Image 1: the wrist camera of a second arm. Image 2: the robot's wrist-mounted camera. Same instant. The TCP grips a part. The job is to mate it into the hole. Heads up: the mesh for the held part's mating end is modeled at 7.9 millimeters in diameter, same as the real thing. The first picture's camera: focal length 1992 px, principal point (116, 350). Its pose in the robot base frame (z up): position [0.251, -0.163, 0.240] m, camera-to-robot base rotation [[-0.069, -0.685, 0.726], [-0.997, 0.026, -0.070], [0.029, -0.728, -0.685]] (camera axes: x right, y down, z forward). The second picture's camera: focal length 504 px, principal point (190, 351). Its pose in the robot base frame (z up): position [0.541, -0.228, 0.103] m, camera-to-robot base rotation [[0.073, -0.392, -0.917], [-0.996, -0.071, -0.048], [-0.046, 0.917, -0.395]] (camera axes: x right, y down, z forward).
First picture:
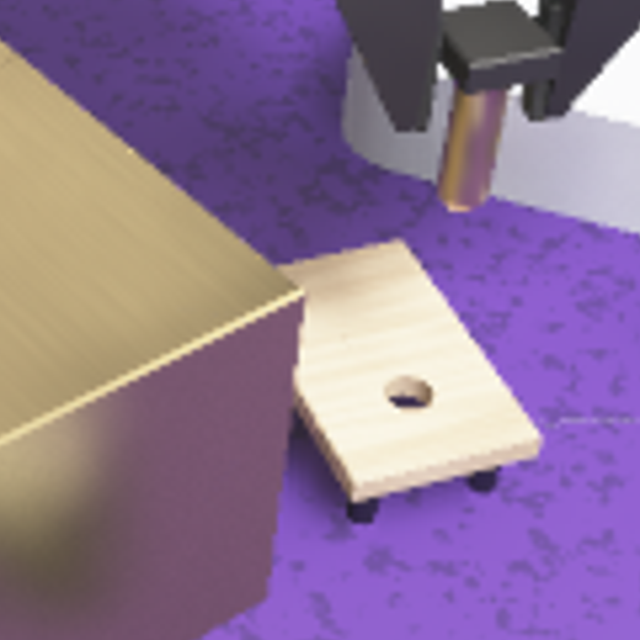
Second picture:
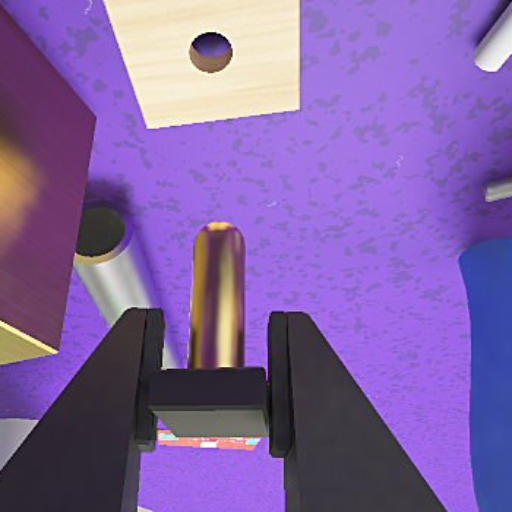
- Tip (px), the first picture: (459, 205)
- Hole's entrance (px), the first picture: (408, 393)
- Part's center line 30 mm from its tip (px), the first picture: (491, 38)
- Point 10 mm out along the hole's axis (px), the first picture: (416, 348)
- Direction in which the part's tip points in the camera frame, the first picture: [-0.03, 0.73, 0.68]
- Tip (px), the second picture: (219, 226)
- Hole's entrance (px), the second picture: (210, 53)
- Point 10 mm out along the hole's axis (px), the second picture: (209, 91)
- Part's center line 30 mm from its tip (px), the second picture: (214, 414)
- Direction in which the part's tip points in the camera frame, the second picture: [0.05, -0.92, 0.40]
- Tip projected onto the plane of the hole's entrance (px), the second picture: (224, 53)
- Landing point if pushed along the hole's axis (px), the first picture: (424, 392)
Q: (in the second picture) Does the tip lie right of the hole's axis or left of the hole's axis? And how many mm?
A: Right, 3 mm
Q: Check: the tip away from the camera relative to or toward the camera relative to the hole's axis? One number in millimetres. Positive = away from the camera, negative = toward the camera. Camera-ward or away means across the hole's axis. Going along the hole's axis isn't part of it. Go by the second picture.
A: 0
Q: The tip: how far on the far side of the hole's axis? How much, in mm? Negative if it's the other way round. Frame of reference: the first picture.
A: +1
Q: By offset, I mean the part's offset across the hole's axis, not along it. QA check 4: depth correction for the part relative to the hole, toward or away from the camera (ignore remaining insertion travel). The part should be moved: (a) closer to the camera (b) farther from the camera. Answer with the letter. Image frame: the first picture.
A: a
